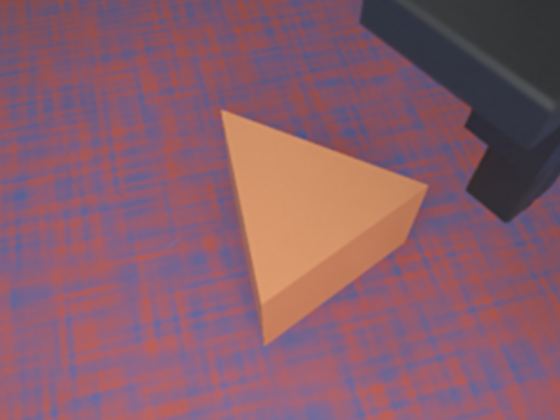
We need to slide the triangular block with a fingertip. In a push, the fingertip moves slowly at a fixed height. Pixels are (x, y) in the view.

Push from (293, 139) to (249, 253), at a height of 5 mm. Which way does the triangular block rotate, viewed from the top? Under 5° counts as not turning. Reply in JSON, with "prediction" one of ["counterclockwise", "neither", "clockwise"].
{"prediction": "counterclockwise"}

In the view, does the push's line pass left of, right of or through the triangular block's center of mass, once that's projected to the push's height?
Left of it

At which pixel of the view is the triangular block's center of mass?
(300, 223)
